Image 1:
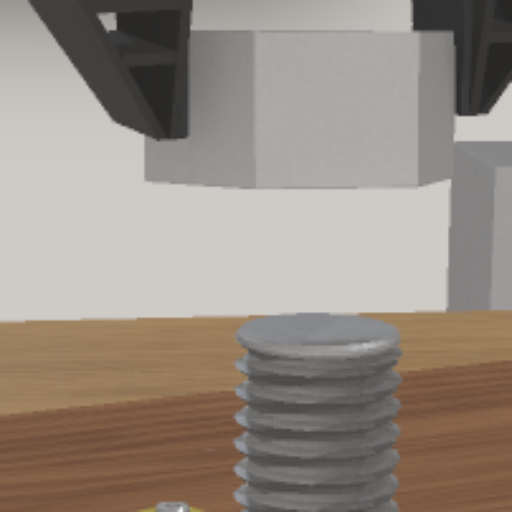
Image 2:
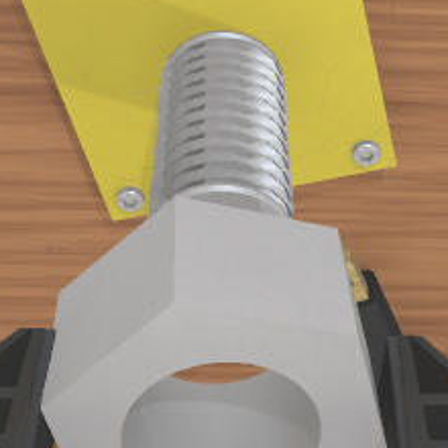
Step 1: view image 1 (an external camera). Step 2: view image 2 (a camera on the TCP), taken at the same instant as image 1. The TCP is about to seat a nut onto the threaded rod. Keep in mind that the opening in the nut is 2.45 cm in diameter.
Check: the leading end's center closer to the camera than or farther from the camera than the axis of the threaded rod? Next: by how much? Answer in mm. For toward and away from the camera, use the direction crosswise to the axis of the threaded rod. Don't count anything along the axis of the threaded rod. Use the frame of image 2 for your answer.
5.1 mm closer
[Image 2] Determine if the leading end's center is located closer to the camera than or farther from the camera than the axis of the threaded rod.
Closer
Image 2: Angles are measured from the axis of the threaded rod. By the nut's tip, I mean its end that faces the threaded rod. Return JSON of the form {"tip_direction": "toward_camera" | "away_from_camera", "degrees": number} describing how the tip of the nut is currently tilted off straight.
{"tip_direction": "away_from_camera", "degrees": 5}
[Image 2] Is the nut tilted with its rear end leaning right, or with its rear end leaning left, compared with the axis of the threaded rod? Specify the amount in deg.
2° right
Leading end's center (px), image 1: [301, 180]
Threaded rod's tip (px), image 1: [319, 328]
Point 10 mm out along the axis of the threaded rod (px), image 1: [320, 258]
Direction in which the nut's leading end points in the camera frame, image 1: [-0.01, 0.97, 0.22]
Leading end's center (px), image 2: [218, 319]
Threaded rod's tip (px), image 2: [220, 243]
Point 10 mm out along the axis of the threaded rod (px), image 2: [220, 290]
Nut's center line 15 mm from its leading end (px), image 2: [220, 402]
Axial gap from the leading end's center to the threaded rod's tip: 20.2 mm
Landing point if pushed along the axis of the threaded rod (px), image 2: [219, 219]
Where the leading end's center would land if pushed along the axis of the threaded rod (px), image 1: [299, 322]
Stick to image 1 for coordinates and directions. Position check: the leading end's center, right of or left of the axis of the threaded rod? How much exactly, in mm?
2.8 mm left
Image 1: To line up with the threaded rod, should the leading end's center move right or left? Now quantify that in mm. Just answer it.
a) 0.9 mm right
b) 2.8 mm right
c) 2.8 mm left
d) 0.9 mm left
b
